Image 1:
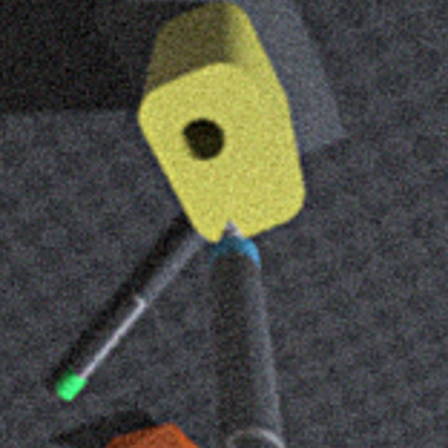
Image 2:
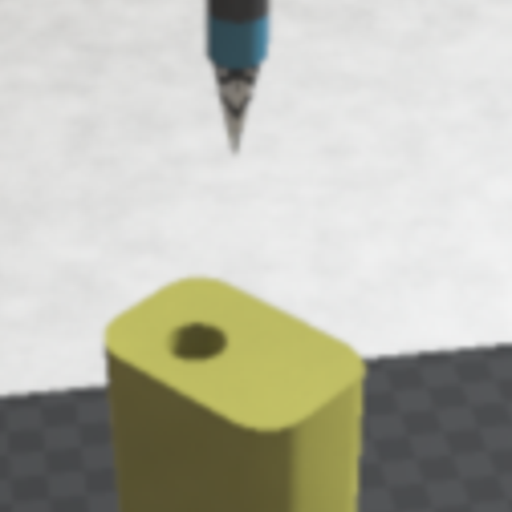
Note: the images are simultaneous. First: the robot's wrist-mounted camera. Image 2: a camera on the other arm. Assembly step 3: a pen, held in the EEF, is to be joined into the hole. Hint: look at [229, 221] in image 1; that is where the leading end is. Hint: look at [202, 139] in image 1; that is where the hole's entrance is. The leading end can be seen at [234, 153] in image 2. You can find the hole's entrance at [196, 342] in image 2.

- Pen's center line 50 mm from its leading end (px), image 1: [243, 368]
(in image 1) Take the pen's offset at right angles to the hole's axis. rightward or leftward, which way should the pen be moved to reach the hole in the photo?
leftward
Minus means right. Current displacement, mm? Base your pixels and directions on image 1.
-5 mm
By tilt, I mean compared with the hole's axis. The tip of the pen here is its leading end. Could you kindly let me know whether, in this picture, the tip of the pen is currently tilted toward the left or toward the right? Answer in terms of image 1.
The tip is tilted toward the left.
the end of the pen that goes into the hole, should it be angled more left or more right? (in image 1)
right
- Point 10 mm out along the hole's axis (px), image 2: [193, 288]
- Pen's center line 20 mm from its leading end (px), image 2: [237, 16]
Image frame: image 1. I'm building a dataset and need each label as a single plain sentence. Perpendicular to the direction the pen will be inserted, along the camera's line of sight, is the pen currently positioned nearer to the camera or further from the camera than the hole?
It is positioned further from the camera.
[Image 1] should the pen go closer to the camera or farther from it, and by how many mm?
closer to the camera, 4 mm
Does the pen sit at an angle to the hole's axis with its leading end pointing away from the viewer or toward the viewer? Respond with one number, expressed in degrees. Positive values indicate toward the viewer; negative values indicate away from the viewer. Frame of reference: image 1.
+0.1
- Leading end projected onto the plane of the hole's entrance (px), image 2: [238, 347]
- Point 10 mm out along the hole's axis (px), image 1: [201, 156]
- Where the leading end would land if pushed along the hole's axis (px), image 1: [228, 157]
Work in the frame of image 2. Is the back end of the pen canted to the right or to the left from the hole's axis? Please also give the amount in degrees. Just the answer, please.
Right, 2.0 degrees
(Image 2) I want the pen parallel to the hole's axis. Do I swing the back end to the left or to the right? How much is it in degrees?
Left, 2.0 degrees
